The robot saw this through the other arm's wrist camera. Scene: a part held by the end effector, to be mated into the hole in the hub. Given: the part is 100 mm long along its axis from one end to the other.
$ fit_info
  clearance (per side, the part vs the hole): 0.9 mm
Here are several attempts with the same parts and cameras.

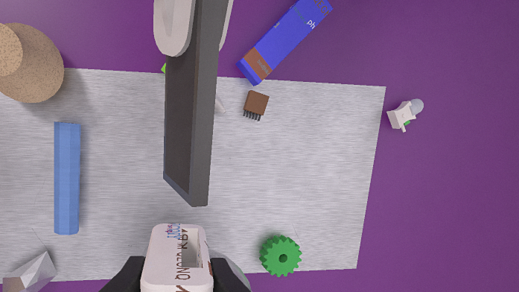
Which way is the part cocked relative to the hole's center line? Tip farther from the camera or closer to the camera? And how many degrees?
2° farther

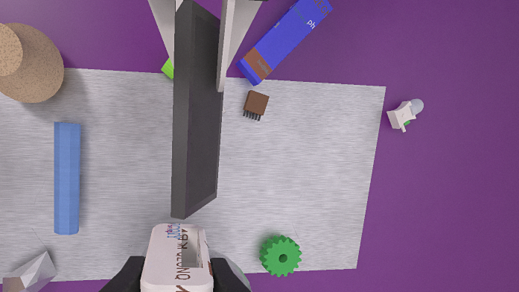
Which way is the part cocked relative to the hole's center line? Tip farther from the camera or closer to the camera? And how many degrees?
0°

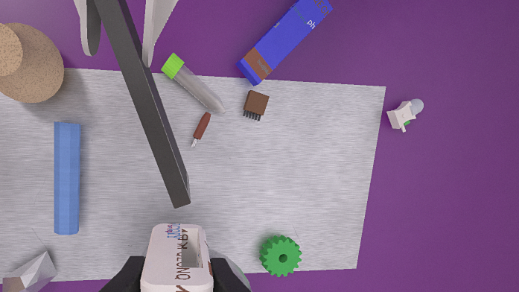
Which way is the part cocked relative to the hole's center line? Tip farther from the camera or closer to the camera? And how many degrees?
2° farther

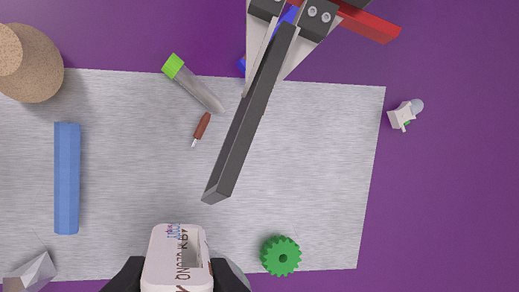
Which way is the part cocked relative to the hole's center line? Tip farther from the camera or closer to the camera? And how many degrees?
25° closer

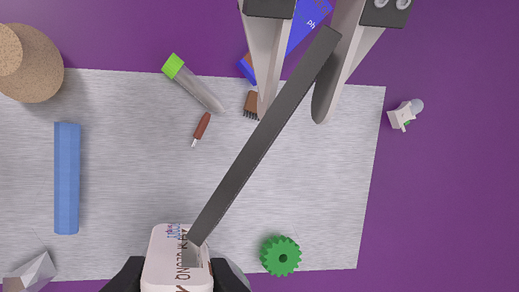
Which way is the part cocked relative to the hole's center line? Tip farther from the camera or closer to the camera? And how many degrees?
1° closer

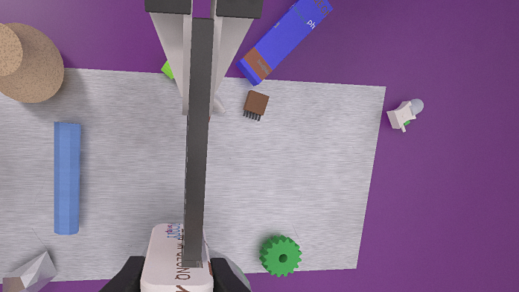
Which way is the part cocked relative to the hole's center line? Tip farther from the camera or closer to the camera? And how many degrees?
0°

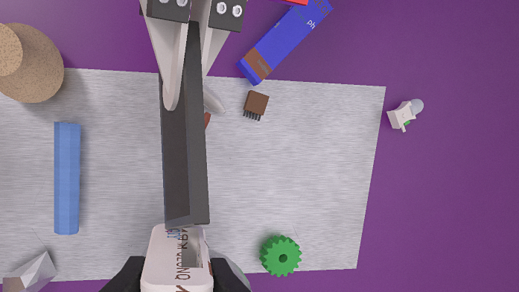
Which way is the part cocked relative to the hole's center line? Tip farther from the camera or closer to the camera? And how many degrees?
23° closer

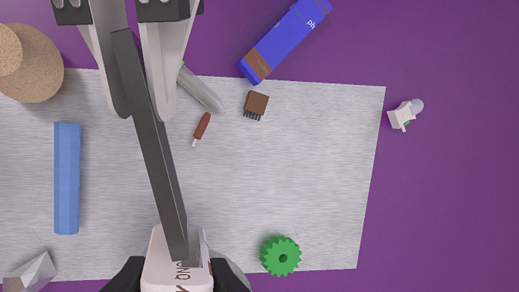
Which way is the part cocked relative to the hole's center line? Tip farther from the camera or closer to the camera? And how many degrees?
1° farther
